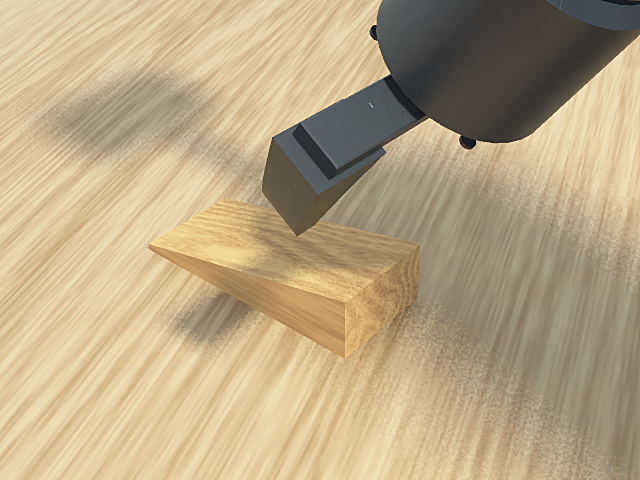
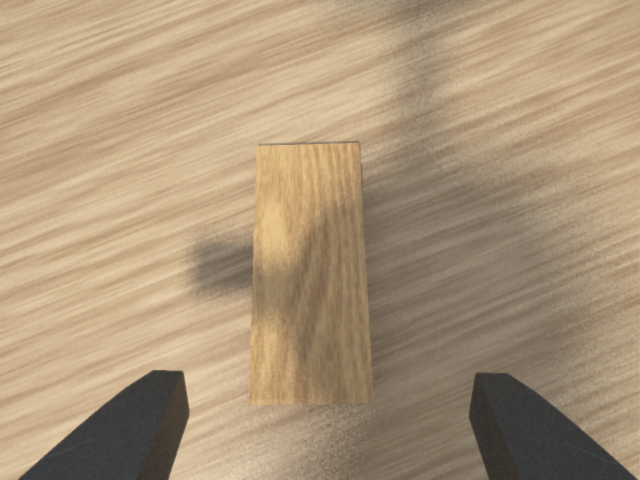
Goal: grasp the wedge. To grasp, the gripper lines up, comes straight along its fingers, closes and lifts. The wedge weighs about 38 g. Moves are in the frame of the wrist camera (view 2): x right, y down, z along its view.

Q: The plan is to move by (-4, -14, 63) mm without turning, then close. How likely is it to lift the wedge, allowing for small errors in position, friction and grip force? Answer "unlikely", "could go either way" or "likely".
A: likely

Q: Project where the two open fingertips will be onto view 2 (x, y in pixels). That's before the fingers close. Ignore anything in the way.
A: (219, 309) and (413, 310)

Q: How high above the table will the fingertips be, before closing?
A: 5 mm

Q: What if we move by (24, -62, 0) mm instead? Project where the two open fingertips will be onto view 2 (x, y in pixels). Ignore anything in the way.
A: (273, 164) and (559, 165)

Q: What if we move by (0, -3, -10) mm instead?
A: (175, 392) and (484, 395)
